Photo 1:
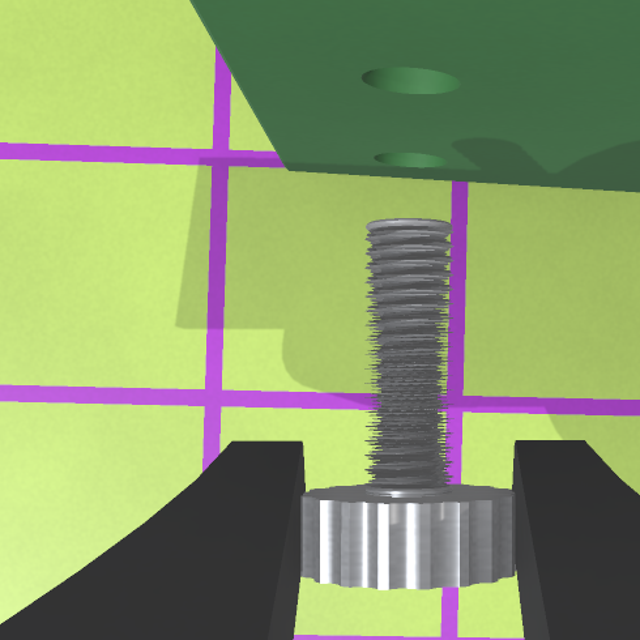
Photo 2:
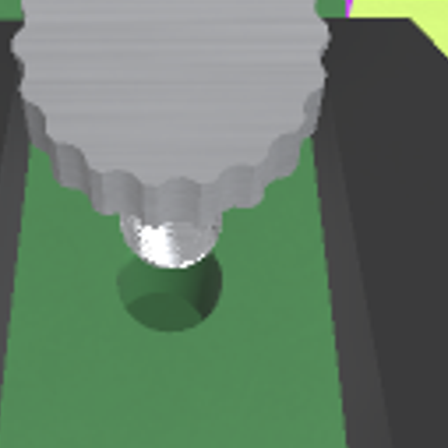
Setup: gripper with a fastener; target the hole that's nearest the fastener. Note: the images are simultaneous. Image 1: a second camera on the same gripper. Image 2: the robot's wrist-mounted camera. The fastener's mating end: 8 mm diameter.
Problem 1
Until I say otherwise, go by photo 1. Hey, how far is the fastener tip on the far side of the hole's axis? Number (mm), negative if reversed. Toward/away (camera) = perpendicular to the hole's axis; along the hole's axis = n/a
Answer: 0
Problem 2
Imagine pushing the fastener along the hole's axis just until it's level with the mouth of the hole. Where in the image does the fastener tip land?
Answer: [417, 82]
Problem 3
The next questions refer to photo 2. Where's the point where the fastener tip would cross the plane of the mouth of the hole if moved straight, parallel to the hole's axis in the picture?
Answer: [163, 275]
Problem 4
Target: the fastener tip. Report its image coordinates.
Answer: [171, 220]
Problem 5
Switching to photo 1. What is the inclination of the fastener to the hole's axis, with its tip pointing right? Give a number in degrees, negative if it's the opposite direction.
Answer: -3
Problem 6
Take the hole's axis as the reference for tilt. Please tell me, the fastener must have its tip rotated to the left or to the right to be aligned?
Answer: To the right.
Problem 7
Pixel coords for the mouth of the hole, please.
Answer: [411, 81]
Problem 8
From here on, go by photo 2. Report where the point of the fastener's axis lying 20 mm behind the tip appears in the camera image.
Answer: [171, 111]
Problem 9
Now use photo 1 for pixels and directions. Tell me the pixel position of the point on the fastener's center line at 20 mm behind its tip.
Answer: [409, 449]
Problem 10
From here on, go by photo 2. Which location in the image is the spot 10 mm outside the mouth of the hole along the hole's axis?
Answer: [176, 237]
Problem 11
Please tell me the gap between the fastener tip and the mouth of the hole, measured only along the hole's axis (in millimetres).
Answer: 13
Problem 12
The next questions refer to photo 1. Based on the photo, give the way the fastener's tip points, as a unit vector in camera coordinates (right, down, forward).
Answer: [0.00, -1.00, 0.03]
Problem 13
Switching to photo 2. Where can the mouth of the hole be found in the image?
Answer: [169, 280]
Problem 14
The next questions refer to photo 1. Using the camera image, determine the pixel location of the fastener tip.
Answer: [409, 223]
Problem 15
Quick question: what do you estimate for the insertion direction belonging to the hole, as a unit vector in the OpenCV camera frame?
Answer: [0.05, -1.00, 0.04]
